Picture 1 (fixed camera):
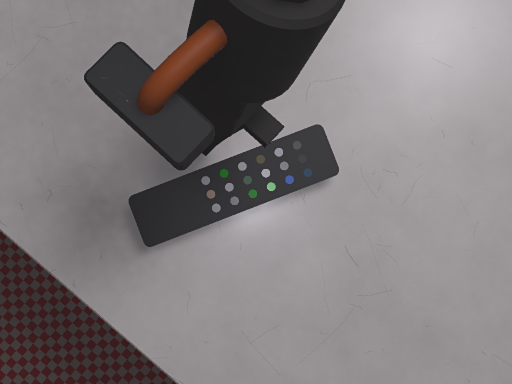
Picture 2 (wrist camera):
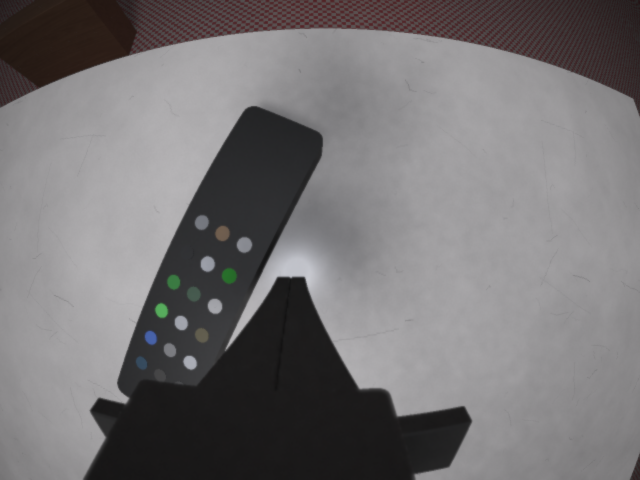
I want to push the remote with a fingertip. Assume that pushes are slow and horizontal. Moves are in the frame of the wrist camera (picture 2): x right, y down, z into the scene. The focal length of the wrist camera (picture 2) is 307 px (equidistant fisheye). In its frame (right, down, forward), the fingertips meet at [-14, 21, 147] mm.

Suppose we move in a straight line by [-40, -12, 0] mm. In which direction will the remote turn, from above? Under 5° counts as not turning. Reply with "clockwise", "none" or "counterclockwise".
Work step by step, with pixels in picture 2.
The push goes from [291, 283] to [212, 258].
In picture 2, it goes mostly left.
The center of mass is at [210, 271].
The push's line passes above the center of mass.
Pushing left, above the center of mass, turns it counterclockwise.
Answer: counterclockwise
